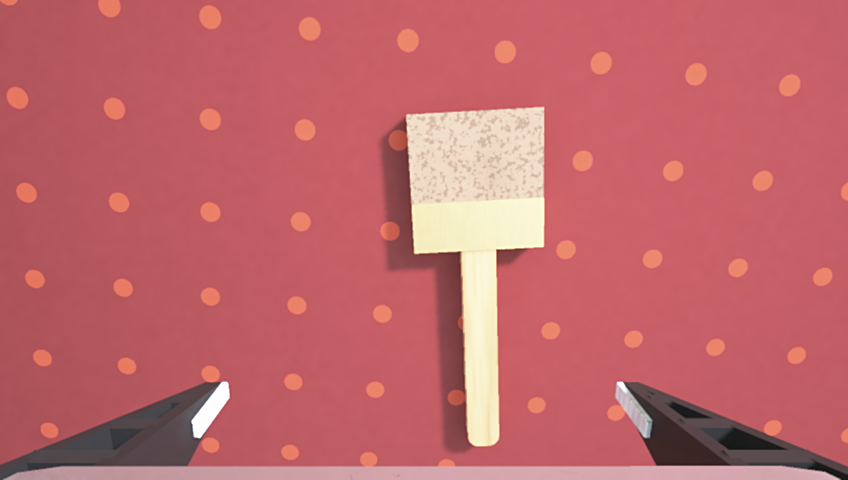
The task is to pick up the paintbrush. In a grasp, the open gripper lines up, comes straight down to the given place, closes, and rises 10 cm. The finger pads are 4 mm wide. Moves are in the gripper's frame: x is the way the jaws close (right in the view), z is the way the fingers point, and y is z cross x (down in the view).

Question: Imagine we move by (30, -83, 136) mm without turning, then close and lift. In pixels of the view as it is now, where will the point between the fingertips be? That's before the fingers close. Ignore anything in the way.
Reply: (481, 89)

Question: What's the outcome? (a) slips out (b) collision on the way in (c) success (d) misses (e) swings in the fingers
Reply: d
